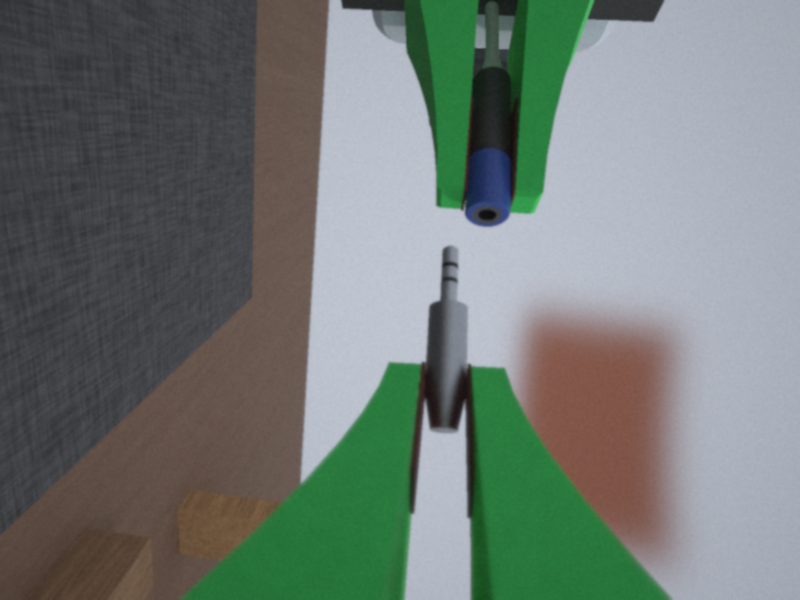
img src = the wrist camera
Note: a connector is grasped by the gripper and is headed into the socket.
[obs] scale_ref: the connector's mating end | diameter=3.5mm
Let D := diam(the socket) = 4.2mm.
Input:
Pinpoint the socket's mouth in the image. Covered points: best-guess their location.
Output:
(487, 214)
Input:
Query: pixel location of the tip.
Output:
(450, 248)
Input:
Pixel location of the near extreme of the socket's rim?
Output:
(487, 209)
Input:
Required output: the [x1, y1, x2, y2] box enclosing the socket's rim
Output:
[477, 209, 496, 220]
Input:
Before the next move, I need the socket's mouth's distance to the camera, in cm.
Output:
11.5 cm
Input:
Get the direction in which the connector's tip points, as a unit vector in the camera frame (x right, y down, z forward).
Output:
[0.07, -0.90, 0.43]
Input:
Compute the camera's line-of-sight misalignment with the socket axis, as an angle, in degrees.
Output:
53
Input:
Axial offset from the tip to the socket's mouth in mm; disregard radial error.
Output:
10.5 mm
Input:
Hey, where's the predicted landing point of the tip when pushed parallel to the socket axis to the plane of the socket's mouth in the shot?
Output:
(453, 208)
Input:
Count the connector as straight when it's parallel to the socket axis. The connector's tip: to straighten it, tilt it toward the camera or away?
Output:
Away, by 2°.
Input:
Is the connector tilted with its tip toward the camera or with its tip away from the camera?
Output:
It's tilted 2° with its tip toward the camera.
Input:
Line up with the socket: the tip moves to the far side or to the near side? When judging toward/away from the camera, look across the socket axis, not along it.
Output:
Far side
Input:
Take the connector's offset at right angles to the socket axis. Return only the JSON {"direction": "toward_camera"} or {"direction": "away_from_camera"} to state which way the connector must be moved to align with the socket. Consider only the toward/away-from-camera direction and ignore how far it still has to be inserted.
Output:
{"direction": "away_from_camera"}
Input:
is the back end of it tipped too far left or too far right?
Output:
right
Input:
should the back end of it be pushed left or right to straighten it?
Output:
left
